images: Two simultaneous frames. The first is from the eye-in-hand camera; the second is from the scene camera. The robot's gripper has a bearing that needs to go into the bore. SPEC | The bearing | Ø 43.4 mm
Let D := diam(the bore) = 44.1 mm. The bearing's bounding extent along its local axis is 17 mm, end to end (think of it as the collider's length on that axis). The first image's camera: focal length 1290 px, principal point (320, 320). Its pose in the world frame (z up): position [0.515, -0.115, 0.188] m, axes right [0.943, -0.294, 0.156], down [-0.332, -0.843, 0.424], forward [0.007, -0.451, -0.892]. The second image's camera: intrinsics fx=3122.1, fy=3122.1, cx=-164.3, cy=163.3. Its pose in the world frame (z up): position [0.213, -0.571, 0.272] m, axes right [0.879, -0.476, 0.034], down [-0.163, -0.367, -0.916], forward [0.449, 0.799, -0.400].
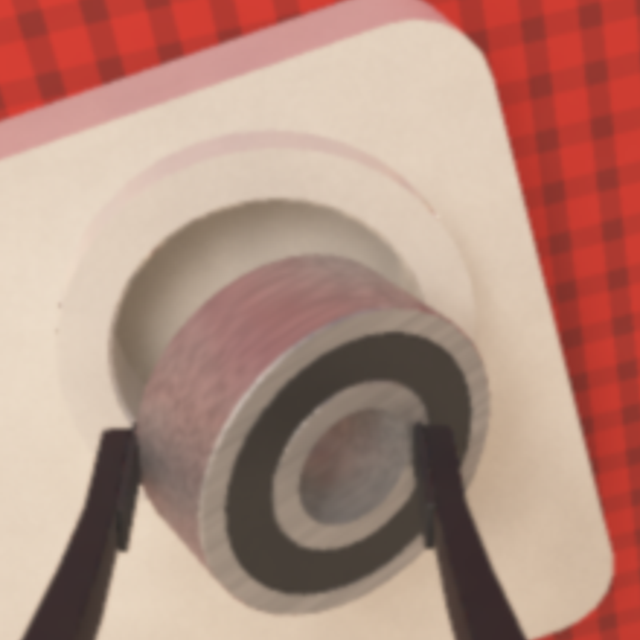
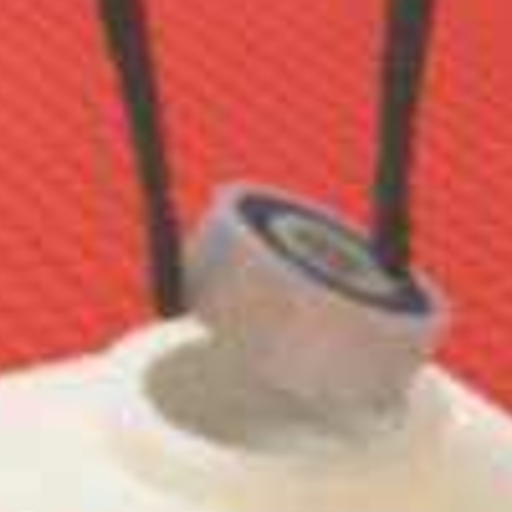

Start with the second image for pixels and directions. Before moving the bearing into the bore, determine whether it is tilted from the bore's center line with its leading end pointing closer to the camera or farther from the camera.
closer
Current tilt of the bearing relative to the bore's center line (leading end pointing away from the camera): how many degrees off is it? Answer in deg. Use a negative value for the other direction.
-6
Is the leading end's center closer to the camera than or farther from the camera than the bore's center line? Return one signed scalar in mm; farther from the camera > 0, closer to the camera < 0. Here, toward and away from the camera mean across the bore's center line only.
-2.2
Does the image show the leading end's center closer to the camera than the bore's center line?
yes
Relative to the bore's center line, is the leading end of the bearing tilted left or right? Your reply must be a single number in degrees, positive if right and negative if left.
-23
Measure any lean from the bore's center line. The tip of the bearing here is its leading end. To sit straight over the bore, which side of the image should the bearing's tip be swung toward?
Right
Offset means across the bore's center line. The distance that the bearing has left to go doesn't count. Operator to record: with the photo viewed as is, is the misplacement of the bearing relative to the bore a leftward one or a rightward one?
Rightward
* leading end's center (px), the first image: (283, 405)
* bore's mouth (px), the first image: (271, 351)
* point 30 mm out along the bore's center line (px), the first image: (302, 462)
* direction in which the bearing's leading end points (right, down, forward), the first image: [-0.54, -0.40, 0.74]
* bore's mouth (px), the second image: (273, 392)
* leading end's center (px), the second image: (284, 338)
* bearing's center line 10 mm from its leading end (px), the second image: (314, 289)
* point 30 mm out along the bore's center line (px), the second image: (289, 231)
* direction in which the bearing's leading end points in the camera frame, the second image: [-0.44, 0.84, 0.33]
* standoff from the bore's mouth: 11.4 mm
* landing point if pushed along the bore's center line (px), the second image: (278, 398)
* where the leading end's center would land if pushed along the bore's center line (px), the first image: (272, 366)
